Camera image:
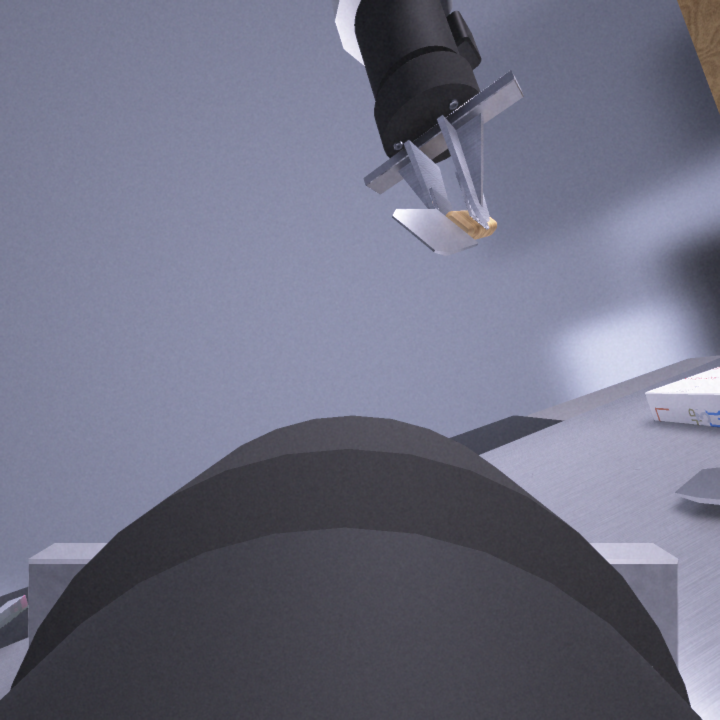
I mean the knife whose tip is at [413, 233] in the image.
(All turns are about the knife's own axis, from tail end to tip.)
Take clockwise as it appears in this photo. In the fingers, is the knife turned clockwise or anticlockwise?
Anticlockwise
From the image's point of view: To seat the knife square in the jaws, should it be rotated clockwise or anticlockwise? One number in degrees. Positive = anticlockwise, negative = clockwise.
-26
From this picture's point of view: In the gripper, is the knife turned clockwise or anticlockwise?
Anticlockwise
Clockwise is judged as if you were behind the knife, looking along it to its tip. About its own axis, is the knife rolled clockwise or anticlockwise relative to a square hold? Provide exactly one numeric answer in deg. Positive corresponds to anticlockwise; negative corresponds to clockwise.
-26
